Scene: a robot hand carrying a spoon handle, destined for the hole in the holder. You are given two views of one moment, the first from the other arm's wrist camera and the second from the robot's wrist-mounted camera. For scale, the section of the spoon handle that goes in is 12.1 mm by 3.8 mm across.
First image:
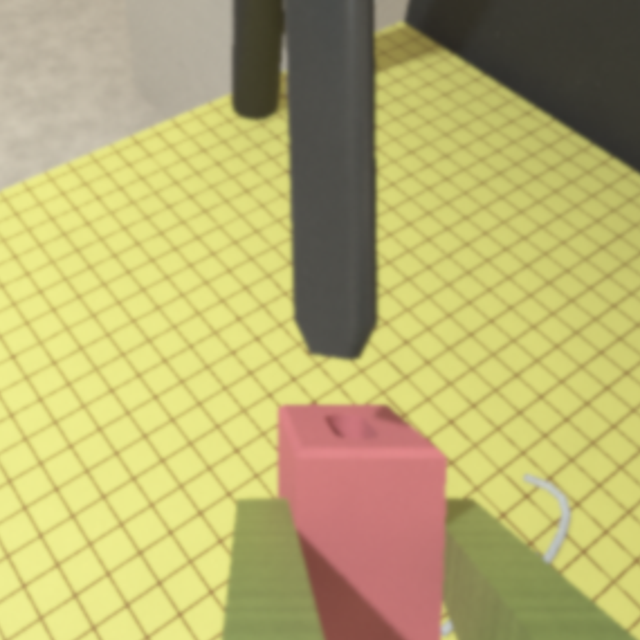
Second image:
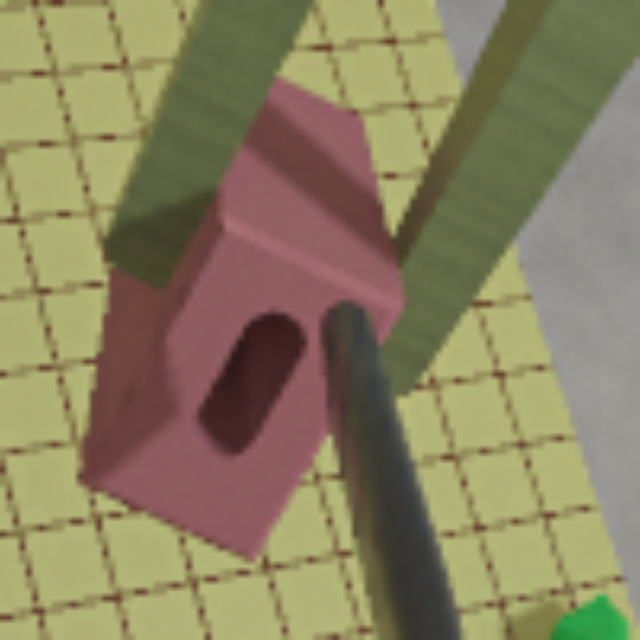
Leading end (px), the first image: (334, 356)
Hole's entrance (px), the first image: (350, 425)
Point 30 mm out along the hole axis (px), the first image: (354, 183)
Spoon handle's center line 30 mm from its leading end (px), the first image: (329, 78)
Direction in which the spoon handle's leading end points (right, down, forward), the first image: [0.04, 0.99, 0.13]
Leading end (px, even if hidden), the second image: (345, 358)
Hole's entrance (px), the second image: (249, 385)
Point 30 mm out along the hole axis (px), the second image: (253, 552)
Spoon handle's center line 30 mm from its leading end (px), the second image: (391, 536)
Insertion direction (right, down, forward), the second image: [0.05, -0.42, 0.91]
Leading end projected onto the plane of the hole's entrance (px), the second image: (339, 313)
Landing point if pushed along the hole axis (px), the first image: (332, 443)
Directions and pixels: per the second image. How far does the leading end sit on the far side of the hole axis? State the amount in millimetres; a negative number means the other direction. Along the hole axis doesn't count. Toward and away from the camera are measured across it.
-5.6
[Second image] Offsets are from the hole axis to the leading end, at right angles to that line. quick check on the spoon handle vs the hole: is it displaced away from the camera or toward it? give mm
toward the camera, 5.6 mm
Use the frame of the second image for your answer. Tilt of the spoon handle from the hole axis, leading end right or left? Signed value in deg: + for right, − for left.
-2
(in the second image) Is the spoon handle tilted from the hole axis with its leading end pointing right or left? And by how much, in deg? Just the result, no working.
Left, 2°
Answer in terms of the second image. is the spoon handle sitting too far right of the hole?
yes
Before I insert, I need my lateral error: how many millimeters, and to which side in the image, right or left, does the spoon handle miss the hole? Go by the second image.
7.7 mm, right
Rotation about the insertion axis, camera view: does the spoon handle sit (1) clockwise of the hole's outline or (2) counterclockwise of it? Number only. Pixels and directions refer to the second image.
2
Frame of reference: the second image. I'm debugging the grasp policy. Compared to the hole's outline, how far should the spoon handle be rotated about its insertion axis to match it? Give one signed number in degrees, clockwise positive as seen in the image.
34°
